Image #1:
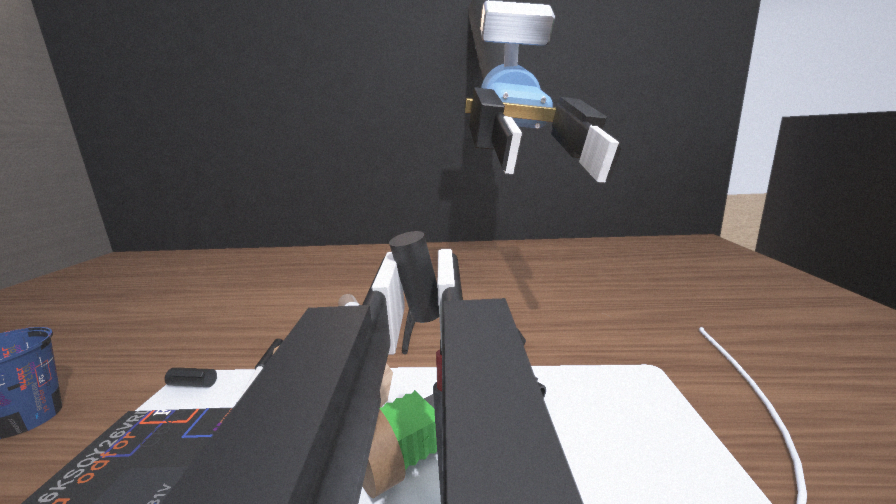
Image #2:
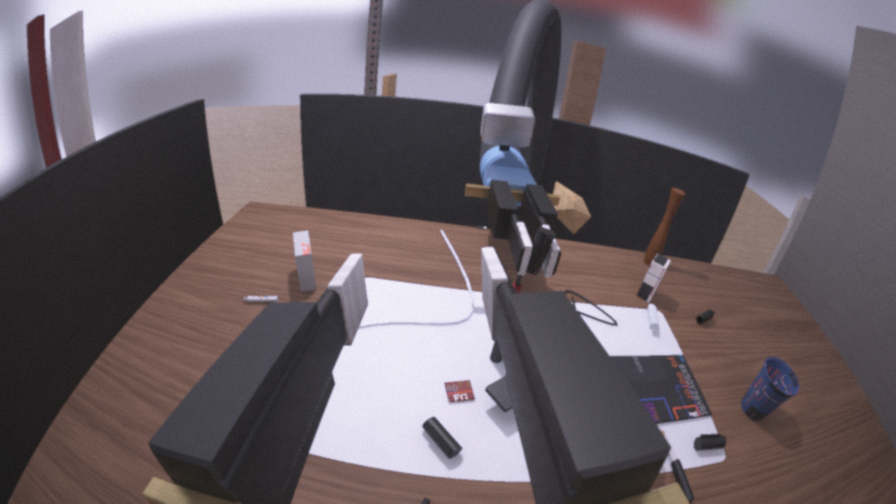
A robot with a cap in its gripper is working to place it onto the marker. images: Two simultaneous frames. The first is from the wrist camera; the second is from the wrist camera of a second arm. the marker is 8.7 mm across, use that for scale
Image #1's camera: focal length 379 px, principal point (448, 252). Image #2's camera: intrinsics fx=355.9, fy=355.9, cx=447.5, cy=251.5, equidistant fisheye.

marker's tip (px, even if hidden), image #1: (443, 330)
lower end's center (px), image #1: (427, 313)
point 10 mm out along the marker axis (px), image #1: (442, 308)
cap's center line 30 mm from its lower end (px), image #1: (409, 249)
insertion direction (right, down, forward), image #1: [0.05, 0.95, 0.30]
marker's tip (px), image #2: (520, 274)
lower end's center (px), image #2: (530, 270)
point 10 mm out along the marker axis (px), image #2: (523, 264)
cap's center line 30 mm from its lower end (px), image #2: (544, 237)
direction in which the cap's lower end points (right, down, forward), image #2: [-0.27, 0.86, 0.44]
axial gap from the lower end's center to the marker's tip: 6.7 mm
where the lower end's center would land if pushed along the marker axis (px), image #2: (528, 277)
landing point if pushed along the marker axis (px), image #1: (428, 327)

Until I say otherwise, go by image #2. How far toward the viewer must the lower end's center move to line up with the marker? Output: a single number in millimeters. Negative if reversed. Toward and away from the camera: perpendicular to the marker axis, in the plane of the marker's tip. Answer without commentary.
-0.8

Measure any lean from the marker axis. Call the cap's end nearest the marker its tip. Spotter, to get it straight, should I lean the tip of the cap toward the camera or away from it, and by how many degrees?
Away from the camera, 9°

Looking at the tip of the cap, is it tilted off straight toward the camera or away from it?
Toward

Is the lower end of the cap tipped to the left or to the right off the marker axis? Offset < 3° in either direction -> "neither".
left

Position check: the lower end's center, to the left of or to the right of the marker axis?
right

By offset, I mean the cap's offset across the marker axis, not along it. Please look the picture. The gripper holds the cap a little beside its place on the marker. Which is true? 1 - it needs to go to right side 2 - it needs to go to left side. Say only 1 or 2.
2

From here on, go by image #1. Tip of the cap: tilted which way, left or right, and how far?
10° to the right

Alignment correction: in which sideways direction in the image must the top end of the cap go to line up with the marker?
Right

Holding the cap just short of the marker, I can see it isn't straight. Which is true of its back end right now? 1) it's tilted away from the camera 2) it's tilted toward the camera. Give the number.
2

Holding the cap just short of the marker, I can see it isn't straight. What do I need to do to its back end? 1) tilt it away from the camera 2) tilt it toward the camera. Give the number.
1

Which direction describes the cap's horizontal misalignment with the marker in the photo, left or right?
Left

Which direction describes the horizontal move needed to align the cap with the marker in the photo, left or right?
Right
